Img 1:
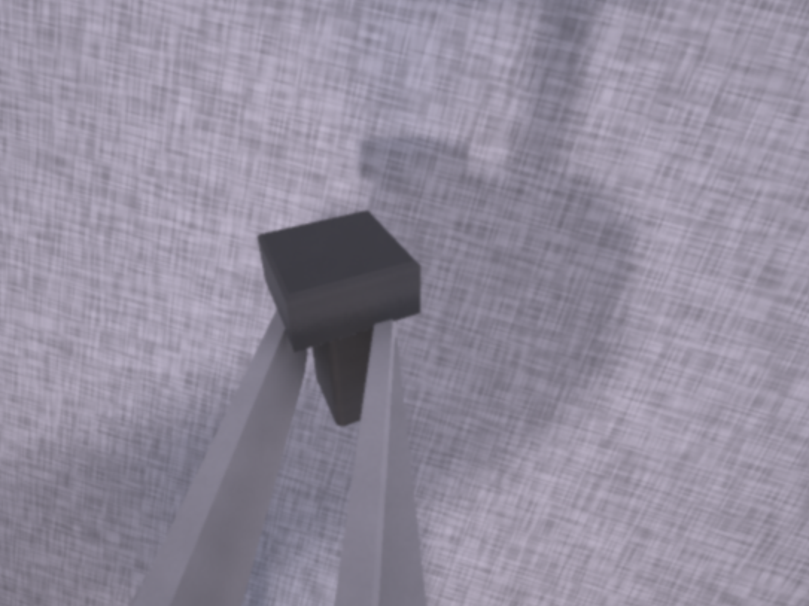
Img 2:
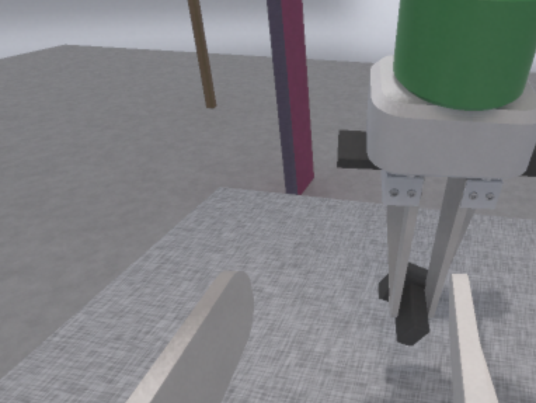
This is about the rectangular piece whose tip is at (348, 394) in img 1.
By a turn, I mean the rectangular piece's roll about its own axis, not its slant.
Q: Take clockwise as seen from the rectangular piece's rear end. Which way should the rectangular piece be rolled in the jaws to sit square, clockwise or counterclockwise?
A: clockwise
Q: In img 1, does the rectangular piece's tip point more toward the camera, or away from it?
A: away
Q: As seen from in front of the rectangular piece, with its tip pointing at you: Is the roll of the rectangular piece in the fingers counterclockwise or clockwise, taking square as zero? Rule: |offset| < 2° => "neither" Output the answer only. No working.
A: clockwise
